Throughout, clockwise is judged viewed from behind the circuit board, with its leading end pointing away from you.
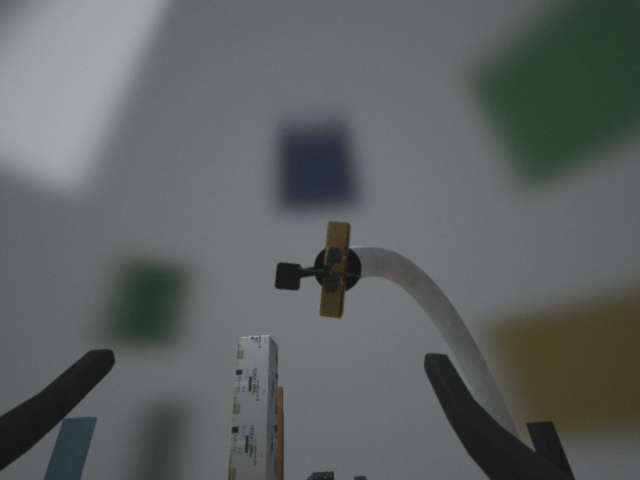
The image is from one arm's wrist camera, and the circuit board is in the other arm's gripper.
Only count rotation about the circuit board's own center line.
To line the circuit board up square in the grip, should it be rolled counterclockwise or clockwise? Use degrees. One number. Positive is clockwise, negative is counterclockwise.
+2.1
